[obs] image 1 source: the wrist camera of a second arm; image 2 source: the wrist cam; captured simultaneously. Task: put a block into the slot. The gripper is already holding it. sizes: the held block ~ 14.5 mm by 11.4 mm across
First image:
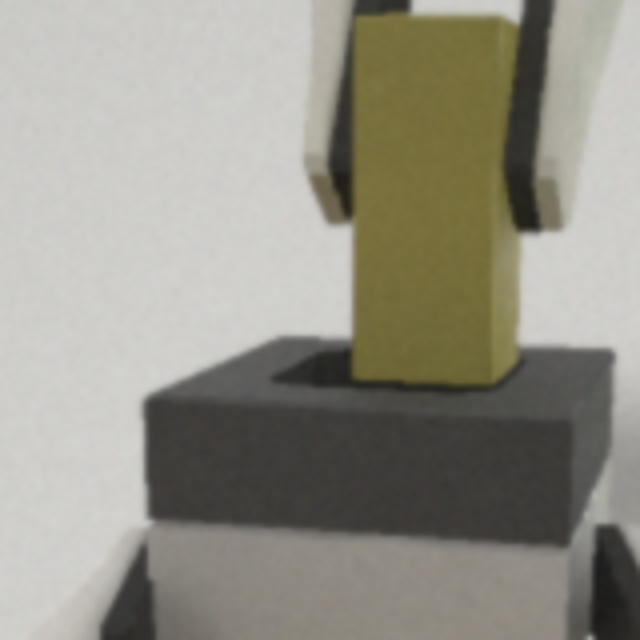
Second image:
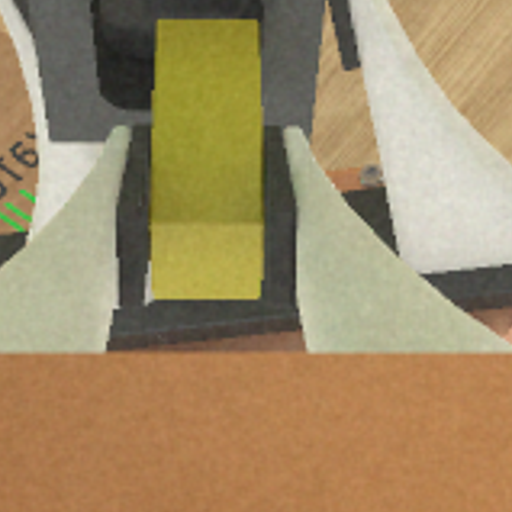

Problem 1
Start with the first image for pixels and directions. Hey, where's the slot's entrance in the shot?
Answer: x=403, y=368
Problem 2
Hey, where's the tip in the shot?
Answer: x=438, y=371
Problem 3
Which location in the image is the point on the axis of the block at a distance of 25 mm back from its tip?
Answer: x=444, y=57
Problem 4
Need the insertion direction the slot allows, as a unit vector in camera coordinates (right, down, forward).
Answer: [-0.01, 0.97, 0.26]
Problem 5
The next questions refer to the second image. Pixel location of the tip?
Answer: x=207, y=61
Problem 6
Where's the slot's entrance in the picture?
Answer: x=178, y=49
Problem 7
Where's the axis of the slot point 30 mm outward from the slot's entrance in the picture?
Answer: x=173, y=272
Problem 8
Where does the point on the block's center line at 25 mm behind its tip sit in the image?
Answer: x=206, y=240
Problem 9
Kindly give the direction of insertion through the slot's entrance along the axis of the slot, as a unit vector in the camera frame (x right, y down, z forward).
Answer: [-0.02, -0.77, 0.64]
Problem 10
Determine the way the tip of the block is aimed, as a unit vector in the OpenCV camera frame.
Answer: [-0.02, -0.77, 0.64]
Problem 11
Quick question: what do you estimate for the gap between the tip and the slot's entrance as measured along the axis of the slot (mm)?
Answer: 0.2 mm
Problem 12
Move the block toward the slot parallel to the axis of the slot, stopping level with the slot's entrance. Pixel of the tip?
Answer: x=207, y=60
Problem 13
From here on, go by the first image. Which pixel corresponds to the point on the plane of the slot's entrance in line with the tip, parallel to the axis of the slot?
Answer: x=438, y=373
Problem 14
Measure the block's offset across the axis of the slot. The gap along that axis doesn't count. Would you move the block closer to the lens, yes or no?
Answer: No
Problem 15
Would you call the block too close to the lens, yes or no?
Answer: Yes
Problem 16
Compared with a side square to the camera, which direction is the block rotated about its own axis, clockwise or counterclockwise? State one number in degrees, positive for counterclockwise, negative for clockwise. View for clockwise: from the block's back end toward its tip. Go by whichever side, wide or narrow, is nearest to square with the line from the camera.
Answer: -11
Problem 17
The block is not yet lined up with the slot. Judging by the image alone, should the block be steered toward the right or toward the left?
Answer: Toward the left
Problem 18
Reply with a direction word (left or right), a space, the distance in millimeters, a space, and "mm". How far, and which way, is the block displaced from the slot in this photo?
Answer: right 3.0 mm
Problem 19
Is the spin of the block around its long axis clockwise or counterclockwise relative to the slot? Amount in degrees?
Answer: 0°
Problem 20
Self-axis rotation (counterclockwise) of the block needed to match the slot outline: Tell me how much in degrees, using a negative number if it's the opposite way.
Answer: 0
